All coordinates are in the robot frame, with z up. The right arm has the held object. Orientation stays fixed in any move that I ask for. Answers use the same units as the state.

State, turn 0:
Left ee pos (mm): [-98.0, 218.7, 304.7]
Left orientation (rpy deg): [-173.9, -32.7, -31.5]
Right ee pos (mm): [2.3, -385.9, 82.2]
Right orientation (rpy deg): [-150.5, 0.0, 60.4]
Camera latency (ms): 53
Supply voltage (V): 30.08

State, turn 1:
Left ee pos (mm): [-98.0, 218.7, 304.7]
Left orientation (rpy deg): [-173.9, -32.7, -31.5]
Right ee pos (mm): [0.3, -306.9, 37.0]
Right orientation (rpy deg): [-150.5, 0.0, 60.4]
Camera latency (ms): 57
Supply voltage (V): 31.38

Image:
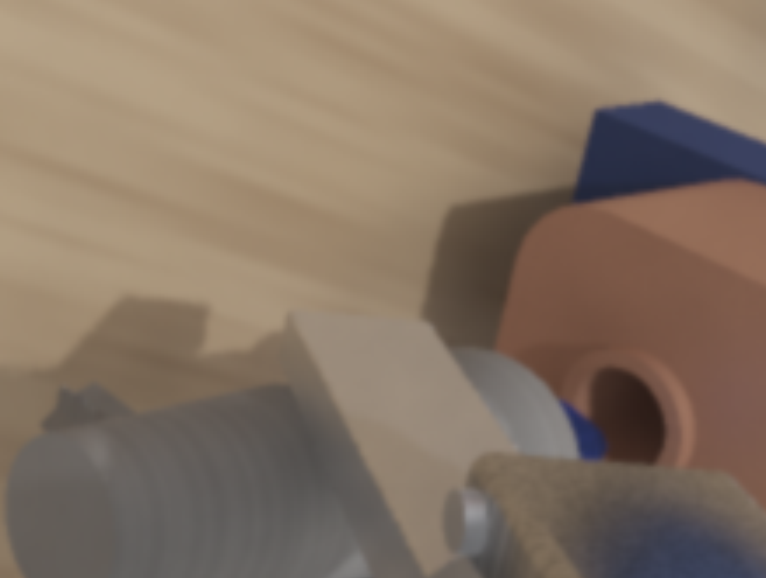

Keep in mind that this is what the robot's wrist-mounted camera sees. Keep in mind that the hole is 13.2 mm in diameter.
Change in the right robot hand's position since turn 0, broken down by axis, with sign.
[-2.0, 79.0, -45.2]
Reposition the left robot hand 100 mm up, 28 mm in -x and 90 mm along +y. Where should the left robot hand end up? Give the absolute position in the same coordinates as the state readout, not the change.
[-126.0, 308.7, 404.7]
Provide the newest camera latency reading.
57 ms
